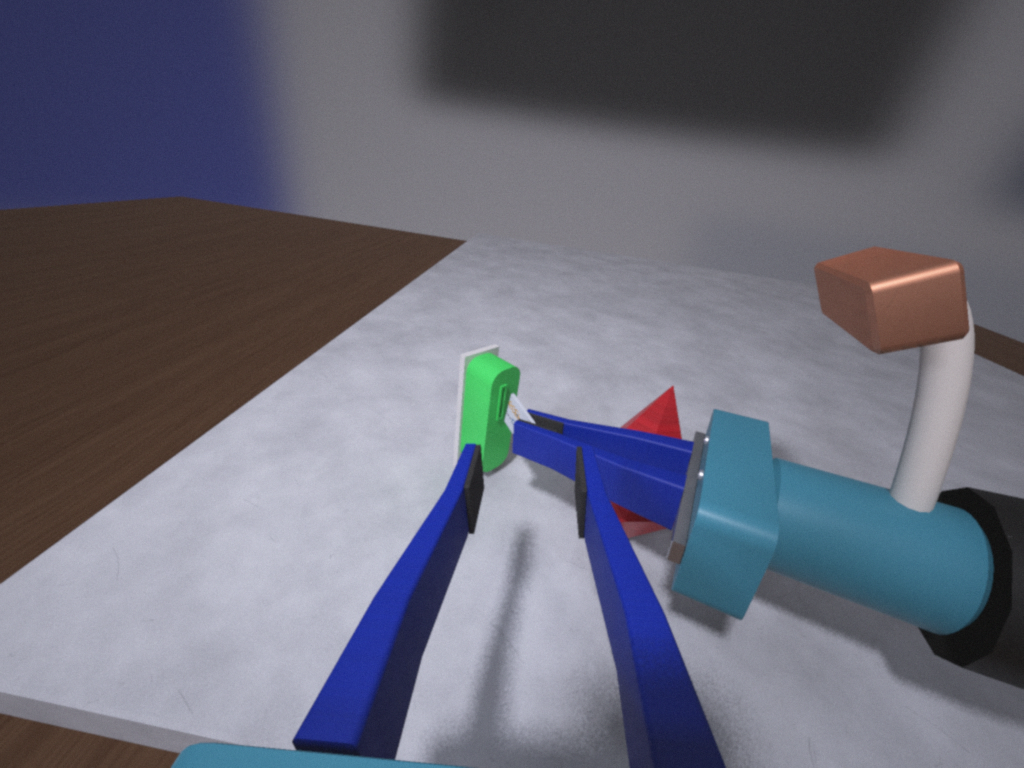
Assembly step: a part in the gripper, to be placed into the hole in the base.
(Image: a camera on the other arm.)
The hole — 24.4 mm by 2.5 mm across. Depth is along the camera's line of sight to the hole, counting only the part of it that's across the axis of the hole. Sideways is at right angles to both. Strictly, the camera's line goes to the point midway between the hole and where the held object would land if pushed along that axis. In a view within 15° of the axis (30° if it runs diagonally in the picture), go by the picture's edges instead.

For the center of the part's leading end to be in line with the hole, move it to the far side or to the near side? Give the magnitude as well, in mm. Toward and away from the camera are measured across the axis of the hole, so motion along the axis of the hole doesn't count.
1 mm to the far side
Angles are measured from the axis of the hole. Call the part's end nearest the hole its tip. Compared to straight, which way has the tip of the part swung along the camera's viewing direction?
Away from the camera
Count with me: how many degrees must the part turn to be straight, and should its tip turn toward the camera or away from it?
10 degrees, toward the camera.
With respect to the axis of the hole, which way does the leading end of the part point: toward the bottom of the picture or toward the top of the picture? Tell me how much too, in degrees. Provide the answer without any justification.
17° up
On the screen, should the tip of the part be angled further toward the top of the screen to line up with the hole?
No
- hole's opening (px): [502, 403]
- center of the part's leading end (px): [508, 407]
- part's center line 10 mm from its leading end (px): [515, 416]
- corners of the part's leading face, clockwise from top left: [511, 393], [513, 393], [506, 420], [504, 420]
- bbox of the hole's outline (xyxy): [499, 387, 505, 418]
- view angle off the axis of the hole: 56°
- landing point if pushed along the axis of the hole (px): [501, 402]
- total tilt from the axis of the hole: 20°
